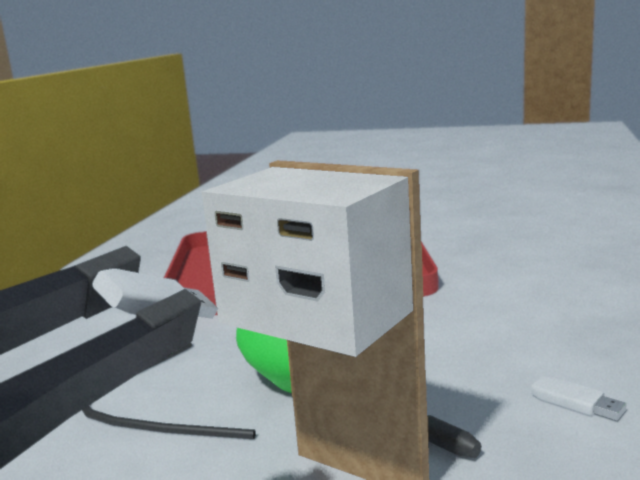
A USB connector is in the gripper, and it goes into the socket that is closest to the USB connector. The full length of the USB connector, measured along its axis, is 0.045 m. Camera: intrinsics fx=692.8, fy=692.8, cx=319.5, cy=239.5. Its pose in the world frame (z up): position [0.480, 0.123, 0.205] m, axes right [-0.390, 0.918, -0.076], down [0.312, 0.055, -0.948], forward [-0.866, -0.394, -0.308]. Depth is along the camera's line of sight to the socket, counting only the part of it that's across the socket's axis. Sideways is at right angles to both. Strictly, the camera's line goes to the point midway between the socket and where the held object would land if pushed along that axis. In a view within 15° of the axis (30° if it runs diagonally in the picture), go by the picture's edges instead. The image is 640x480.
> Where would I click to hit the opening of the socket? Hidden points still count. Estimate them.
(235, 271)
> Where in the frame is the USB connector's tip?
(205, 304)
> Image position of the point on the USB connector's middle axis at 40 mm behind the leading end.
(121, 291)
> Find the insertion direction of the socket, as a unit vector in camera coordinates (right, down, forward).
[0.57, -0.30, 0.77]
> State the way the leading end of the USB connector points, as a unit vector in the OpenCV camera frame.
[0.51, 0.18, 0.84]
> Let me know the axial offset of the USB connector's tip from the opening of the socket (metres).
0.0223 m
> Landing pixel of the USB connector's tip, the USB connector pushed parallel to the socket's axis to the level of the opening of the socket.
(246, 282)
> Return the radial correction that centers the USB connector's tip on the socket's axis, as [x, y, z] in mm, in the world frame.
[-1.0, -5.0, 3.8]
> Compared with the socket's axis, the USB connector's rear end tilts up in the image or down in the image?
up
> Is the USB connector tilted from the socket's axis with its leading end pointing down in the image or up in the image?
down
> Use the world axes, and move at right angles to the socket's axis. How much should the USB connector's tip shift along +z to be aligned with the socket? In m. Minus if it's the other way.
0.0038
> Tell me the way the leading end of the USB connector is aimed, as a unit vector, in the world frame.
[-0.87, 0.14, -0.47]
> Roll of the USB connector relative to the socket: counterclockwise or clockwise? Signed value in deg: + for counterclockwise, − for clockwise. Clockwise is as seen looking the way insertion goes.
-24
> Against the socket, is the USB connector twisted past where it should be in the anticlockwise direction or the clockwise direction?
clockwise
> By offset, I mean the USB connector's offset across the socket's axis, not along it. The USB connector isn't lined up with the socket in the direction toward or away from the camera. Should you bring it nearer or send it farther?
Farther
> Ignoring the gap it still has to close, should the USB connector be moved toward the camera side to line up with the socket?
No
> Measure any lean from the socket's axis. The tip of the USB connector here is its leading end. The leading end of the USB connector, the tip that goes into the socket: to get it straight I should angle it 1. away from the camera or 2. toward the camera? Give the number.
2
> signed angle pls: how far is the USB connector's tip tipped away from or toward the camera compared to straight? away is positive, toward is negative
+16°
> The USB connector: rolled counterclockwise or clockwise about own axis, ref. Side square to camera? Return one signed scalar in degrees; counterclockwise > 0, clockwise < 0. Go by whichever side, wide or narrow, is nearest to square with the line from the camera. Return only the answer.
-26
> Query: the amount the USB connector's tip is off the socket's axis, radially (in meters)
0.0063 m
